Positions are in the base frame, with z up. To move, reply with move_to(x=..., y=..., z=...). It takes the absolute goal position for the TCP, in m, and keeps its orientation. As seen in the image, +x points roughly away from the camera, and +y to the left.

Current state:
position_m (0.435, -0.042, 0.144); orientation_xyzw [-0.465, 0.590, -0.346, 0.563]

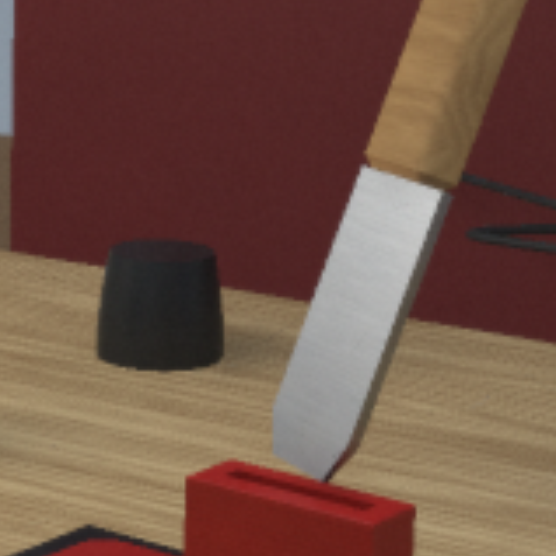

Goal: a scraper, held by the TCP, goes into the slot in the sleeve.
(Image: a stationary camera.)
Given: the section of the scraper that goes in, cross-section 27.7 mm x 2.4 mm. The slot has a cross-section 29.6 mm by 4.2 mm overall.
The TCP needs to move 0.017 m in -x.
move_to(x=0.418, y=-0.042, z=0.144)
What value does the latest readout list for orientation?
[-0.465, 0.590, -0.346, 0.563]
